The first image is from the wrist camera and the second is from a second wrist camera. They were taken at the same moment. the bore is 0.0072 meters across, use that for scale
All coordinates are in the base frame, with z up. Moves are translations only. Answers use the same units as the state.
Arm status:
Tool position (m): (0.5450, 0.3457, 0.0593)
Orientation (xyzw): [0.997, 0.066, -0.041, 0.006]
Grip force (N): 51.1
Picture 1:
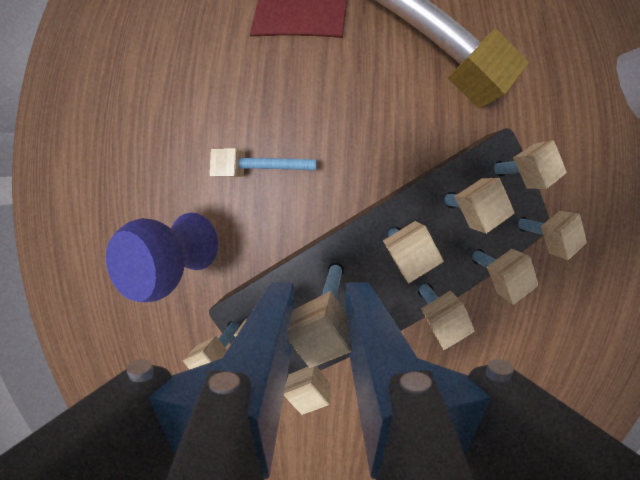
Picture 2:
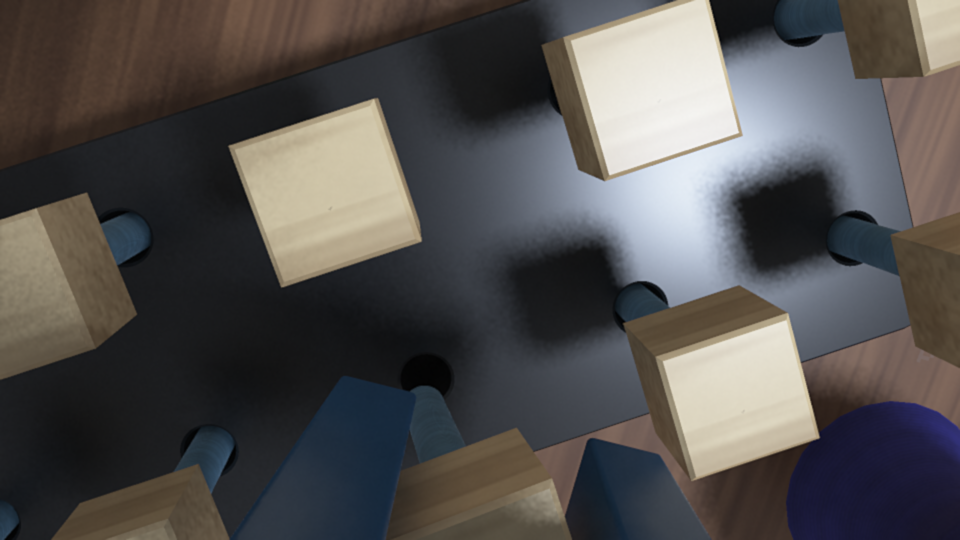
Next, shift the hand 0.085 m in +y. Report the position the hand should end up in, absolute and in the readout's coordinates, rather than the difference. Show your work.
Now at (0.5450, 0.3457, 0.0593)
Move by (0.0000, 0.0850, 0.0000)
x: 0.5450 + 0.0000 = 0.5450
y: 0.3457 + 0.0850 = 0.4307
z: 0.0593 + 0.0000 = 0.0593
Answer: (0.5450, 0.4307, 0.0593)
